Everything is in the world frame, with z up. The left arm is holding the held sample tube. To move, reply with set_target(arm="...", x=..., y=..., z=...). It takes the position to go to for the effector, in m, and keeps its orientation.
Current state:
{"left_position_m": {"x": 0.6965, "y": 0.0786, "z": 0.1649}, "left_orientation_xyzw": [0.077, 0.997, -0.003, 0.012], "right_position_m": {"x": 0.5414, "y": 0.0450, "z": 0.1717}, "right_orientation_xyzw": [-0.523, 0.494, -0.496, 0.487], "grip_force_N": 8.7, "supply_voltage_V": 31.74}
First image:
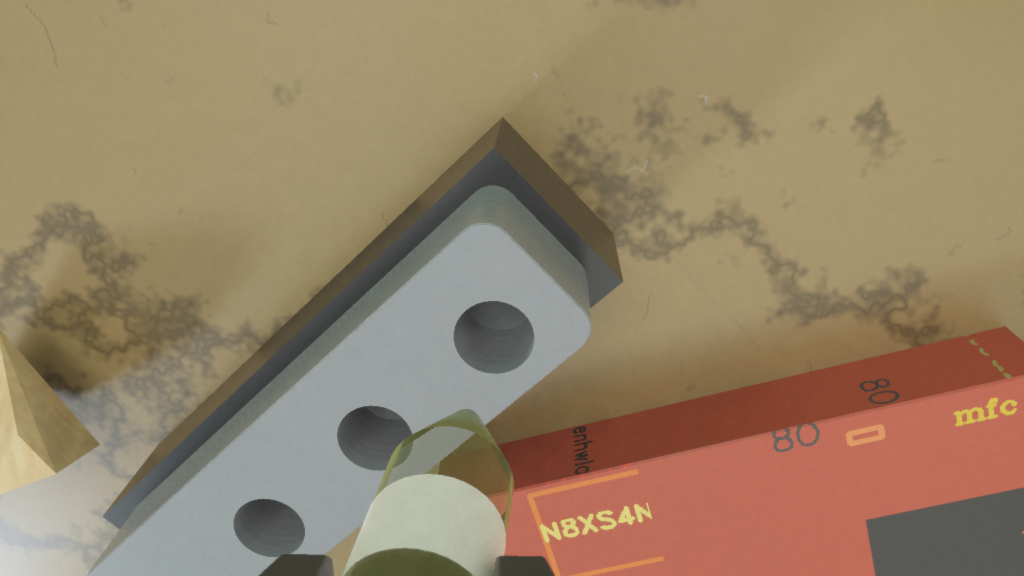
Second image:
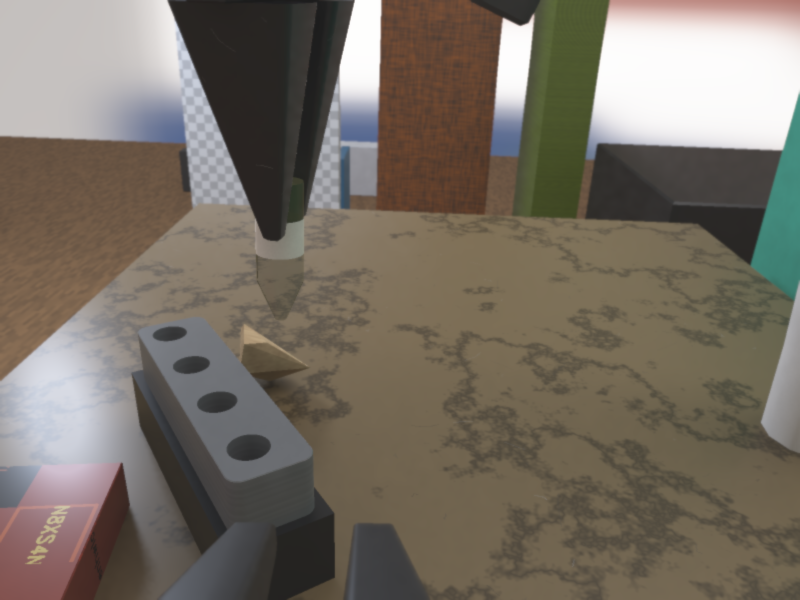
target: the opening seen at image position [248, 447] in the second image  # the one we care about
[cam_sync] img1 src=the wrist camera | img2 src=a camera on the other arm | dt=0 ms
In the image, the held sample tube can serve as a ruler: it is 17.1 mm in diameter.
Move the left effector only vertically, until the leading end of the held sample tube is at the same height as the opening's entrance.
set_target(arm="left", x=0.6965, y=0.0786, z=0.1024)
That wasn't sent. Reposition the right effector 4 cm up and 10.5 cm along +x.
set_target(arm="right", x=0.6464, y=0.0450, z=0.2117)
